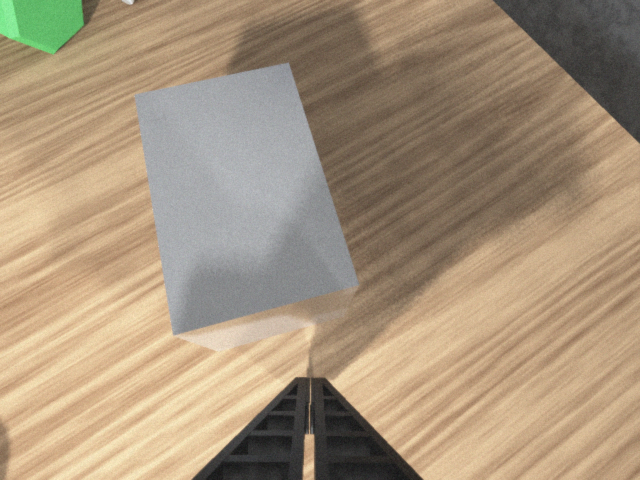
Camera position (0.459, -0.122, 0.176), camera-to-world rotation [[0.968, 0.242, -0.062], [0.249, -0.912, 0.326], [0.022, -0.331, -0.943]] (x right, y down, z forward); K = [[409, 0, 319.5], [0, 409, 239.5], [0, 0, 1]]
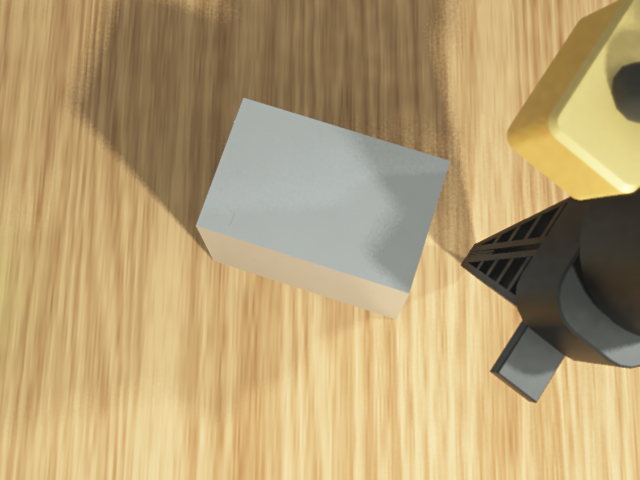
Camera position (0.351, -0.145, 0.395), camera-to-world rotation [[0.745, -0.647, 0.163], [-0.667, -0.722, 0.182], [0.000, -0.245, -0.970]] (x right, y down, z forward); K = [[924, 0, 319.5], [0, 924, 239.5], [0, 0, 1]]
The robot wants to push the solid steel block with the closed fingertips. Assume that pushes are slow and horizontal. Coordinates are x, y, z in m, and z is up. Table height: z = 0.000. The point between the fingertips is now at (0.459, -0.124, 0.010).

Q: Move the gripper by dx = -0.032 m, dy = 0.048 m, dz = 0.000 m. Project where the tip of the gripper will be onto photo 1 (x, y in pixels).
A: (265, 254)

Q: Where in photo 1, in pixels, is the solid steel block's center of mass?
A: (250, 218)

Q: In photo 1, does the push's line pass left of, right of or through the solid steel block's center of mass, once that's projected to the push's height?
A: Through it

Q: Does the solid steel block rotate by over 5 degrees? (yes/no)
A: no

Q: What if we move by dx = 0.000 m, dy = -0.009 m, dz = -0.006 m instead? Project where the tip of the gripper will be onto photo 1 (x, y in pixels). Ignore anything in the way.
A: (304, 414)
